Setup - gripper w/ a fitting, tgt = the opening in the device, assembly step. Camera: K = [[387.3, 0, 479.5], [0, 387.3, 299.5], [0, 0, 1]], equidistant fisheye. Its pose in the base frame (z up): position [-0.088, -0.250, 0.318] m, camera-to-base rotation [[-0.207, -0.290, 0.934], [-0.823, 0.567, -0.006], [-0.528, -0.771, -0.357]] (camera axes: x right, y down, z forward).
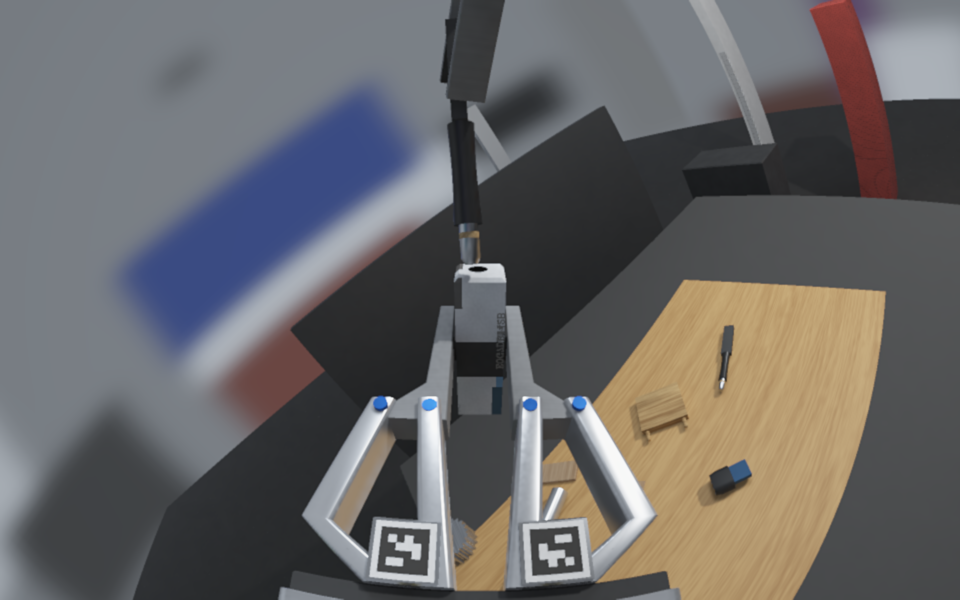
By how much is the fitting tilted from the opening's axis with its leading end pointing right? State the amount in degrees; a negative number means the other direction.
4
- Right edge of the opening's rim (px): (487, 269)
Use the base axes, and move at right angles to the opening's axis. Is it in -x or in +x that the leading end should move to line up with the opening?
+x
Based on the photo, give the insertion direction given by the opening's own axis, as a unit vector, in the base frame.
[0.11, 0.52, -0.85]
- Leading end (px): (471, 264)
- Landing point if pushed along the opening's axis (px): (471, 277)
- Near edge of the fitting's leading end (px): (471, 264)
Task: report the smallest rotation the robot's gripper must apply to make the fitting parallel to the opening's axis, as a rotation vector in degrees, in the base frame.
[0, -18, -11]
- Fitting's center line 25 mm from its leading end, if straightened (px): (470, 190)
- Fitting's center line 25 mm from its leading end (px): (465, 192)
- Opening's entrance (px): (478, 269)
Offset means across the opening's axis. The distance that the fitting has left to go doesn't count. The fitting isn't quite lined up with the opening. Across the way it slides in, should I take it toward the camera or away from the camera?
away
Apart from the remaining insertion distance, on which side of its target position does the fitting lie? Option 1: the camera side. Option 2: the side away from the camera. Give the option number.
1
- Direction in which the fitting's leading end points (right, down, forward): [0.08, 1.00, 0.05]
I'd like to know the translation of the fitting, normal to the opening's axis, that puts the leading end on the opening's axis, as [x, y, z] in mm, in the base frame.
[7.6, -3.7, -1.3]
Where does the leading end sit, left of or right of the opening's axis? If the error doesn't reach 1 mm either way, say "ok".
Left
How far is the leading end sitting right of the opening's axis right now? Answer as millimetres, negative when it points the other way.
-2
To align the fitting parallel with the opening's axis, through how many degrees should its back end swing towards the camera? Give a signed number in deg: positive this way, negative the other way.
21
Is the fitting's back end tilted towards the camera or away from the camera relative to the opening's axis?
Away
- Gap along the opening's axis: 4 mm
